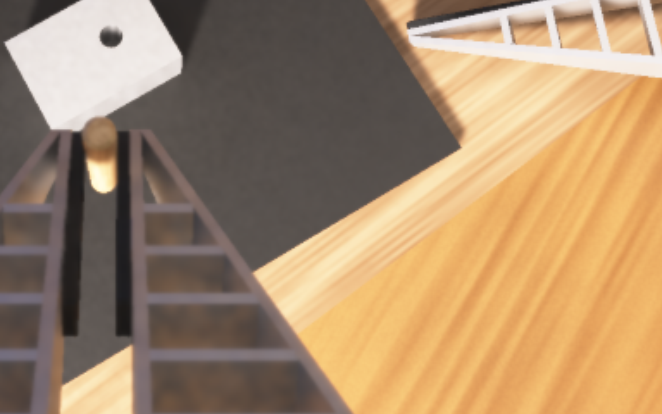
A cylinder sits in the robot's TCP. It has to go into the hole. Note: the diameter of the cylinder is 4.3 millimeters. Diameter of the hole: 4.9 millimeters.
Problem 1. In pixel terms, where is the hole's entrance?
(111, 36)
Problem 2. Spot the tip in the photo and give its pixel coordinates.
(104, 179)
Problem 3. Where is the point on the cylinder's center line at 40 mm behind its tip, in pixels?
(100, 143)
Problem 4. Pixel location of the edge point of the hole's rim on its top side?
(111, 24)
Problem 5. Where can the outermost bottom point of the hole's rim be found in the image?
(111, 47)
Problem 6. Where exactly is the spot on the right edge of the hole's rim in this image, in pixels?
(122, 36)
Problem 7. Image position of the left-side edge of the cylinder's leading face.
(94, 179)
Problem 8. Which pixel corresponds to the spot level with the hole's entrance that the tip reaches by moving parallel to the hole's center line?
(114, 199)
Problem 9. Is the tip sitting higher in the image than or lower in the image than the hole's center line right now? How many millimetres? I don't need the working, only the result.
Lower, 32.9 mm
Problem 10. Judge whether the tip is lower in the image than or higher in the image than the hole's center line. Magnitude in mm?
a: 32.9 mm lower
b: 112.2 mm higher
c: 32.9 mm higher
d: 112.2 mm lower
a
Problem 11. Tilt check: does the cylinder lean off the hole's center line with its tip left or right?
Left
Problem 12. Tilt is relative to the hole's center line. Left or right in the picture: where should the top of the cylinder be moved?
Left
